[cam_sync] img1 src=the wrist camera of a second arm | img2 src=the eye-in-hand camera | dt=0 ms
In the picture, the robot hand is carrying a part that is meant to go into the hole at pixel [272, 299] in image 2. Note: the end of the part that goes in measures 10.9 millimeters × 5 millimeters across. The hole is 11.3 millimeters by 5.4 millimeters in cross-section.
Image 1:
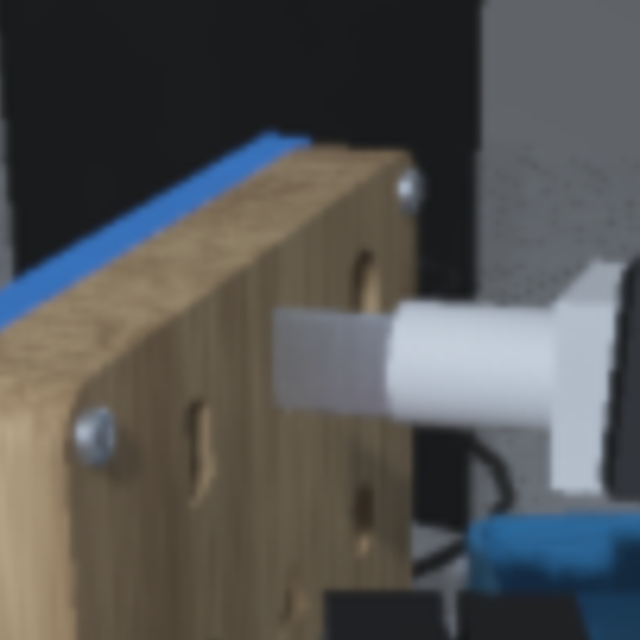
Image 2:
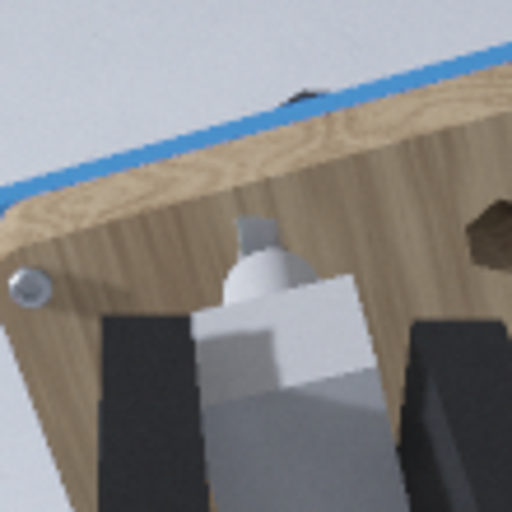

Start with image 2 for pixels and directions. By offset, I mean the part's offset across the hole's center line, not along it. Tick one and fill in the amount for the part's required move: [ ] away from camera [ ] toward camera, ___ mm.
Away from camera, 11 mm

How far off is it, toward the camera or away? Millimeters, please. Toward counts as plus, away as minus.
+11 mm

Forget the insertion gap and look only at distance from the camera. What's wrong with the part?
Too close to the camera.
